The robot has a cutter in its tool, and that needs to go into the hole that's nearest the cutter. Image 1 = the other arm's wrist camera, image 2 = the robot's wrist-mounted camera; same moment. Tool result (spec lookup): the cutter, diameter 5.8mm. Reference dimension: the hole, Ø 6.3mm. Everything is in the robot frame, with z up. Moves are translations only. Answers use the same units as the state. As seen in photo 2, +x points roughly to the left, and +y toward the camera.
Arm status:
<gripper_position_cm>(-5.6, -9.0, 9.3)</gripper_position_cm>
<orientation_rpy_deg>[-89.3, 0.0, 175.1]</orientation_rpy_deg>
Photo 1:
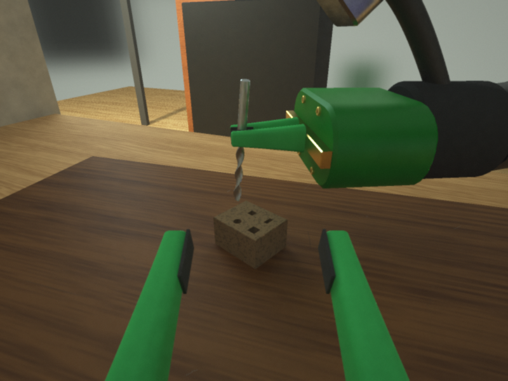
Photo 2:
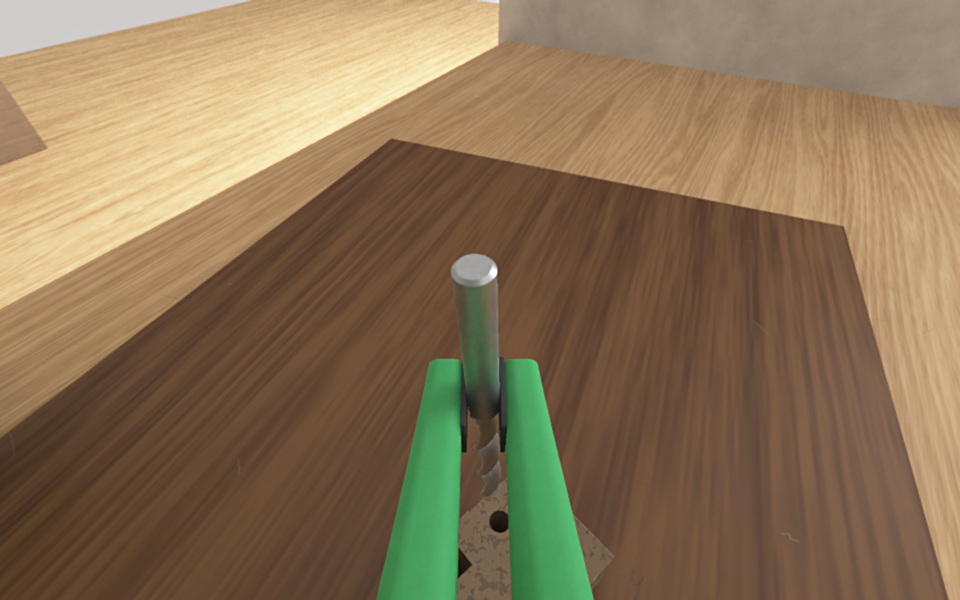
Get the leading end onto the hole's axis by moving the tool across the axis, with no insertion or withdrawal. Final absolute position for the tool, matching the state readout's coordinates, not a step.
(-5.9, -9.0, 9.3)
